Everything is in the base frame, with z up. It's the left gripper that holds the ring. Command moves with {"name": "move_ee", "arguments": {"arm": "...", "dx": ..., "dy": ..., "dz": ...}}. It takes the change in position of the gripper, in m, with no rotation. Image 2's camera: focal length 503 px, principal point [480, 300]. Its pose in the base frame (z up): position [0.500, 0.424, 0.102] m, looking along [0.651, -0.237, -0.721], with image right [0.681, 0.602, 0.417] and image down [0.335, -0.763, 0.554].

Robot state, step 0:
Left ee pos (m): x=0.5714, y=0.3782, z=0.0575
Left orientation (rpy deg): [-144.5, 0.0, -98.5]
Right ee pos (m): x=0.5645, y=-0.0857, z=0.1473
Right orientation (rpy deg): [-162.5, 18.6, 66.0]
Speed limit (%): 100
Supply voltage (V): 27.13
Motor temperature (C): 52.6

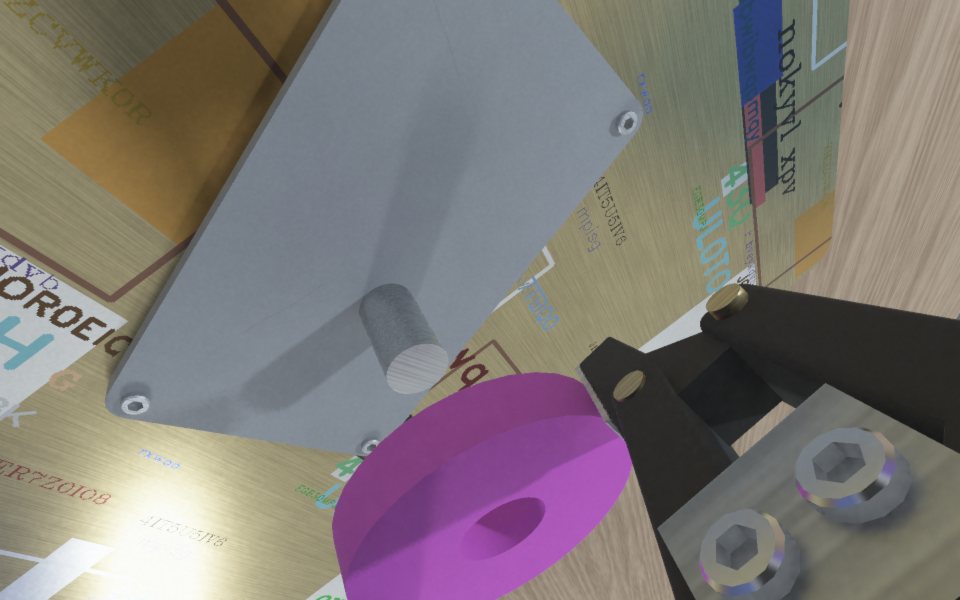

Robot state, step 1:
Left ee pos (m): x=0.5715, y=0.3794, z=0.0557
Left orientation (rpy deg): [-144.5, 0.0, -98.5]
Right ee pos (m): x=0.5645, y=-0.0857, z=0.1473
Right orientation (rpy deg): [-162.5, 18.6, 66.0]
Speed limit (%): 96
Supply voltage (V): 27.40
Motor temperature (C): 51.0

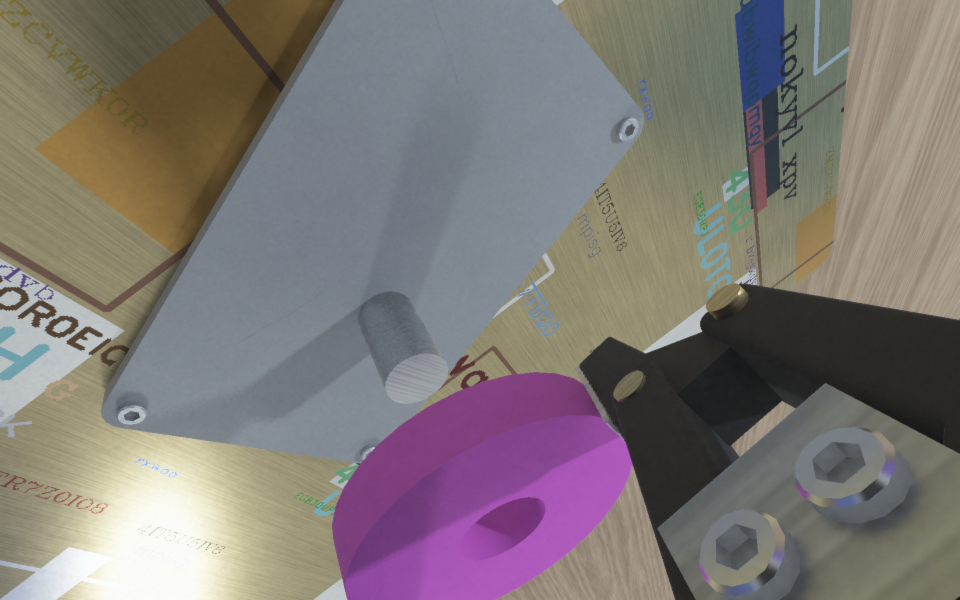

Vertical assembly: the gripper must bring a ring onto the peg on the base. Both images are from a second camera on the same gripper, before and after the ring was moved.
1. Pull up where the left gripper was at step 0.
x=0.5714, y=0.3782, z=0.0575
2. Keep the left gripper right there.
{"name": "move_ee", "arguments": {"arm": "left", "dx": 0.0000, "dy": 0.0000, "dz": 0.0000}}
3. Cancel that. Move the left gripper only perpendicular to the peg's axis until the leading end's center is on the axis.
{"name": "move_ee", "arguments": {"arm": "left", "dx": 0.0014, "dy": -0.0030, "dz": 0.0000}}
